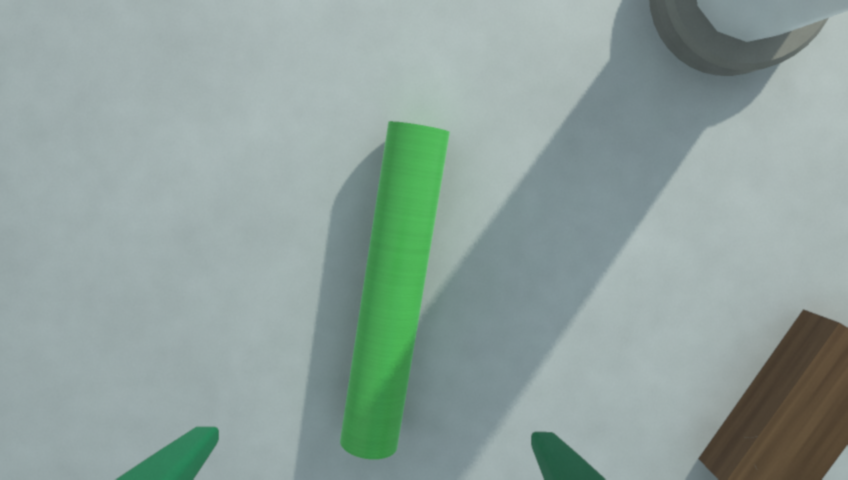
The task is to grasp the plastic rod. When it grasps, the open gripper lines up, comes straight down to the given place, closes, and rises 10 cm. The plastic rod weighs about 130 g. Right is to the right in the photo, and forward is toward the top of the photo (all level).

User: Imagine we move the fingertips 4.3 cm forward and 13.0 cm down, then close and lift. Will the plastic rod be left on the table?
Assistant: No.

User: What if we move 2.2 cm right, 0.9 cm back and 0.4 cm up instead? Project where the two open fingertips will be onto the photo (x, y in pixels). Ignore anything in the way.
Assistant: (293, 470) and (609, 474)

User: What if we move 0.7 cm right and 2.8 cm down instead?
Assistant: (267, 395) and (532, 399)

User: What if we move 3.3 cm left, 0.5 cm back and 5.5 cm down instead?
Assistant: (185, 379) and (418, 383)

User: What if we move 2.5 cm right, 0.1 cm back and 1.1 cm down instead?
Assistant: (312, 421) and (602, 425)

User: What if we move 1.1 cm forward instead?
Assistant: (217, 400) and (532, 405)

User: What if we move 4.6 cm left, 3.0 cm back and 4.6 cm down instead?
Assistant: (145, 450) and (385, 453)
